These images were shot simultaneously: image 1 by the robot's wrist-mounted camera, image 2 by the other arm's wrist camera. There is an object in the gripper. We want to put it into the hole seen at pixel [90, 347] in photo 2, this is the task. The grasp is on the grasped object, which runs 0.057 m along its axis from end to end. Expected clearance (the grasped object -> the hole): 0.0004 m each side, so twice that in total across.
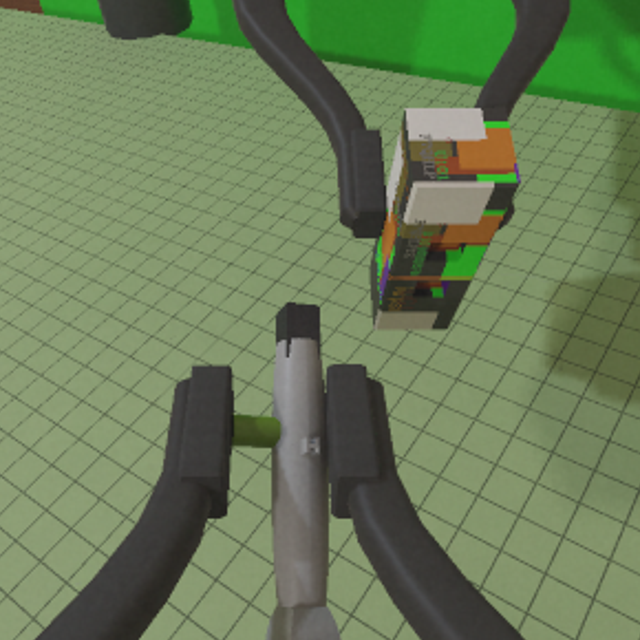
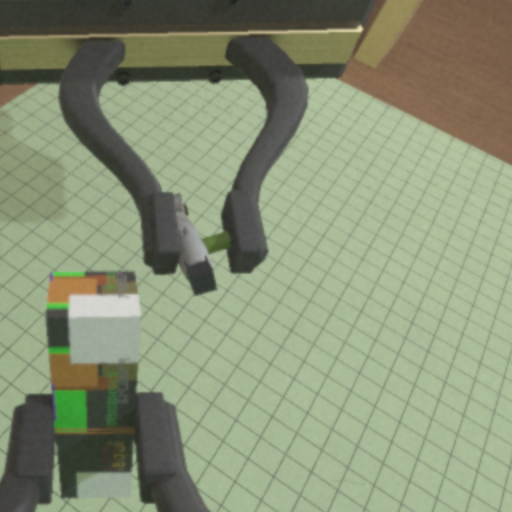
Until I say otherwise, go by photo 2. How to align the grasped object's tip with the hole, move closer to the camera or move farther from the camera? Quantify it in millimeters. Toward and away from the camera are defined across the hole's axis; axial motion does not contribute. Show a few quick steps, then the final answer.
Photo 2: tip at (204, 283), hole at (90, 347)
Photo 1: tip at (297, 309), hole at (445, 252)
Let g be the gap along the axis, d the offset away from photo 2's camera, and s the offset to the right in photo 2
s ≈ 27.9 mm
In photo 2 it looks 14.9 mm out along the axis: 0.63 g - 0.76 d + 0.15 s = 14.9
In photo 1 it looks 5.9 mm out along the axis: 0.86 g + 0.46 d - 0.22 s = 5.9
Solving: g = 14.9 mm, d = -1.7 mm
=> Farther, 1.7 mm
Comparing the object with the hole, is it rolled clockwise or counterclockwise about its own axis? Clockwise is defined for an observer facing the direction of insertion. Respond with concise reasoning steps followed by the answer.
Across its tip, its midline runs from (192, 287) to (215, 280)
Matched to the hole, that would run from (192, 283) to (215, 283)
So it's rolled about 17° clockwise
=> Clockwise
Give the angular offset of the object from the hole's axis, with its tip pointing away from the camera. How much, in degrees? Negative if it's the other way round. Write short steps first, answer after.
Tip at (204, 283)
30 mm back along its center line: (183, 238)
If it were straight, that would be at (185, 227)
The difference has a component of 10.7 px farther from the camera
At about 3.16 px/mm, that's 10.7 / 3.16 = 3.4 mm
Its rear end leans asin(3.4 / 30) = 7° that way, so its tip points closer to the camera
=> -7
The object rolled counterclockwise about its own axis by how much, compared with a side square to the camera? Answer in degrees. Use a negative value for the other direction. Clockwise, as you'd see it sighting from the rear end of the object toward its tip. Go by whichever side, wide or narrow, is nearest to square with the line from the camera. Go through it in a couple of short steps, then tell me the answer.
Across its tip, its midline runs from (192, 287) to (215, 280)
Square to the camera, that would run from (193, 288) to (215, 278)
So it's rolled about 9° counterclockwise
=> 9
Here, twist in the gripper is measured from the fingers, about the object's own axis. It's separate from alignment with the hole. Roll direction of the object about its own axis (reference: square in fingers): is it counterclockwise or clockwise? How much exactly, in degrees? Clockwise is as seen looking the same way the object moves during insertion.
Clockwise, 17°
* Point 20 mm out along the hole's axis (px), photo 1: (458, 353)
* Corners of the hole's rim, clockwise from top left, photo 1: (431, 242), (467, 242), (459, 261), (424, 261)
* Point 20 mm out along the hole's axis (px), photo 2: (90, 297)
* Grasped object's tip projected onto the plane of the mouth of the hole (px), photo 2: (216, 321)
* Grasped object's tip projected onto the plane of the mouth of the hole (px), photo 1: (296, 231)
